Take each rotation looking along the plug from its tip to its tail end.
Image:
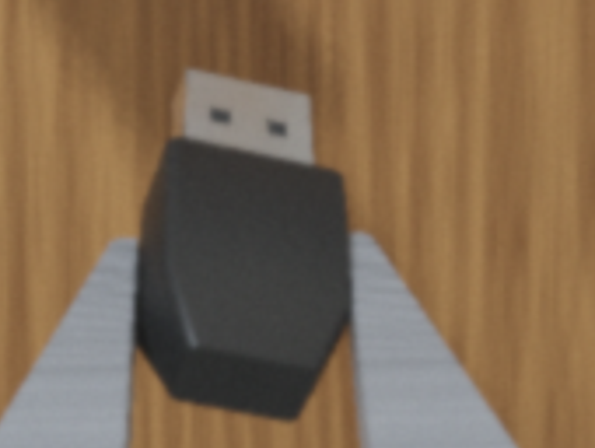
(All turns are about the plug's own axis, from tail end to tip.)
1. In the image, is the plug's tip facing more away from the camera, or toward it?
away
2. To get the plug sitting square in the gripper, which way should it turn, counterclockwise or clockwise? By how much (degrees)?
clockwise, 17°
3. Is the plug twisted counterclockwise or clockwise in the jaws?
counterclockwise
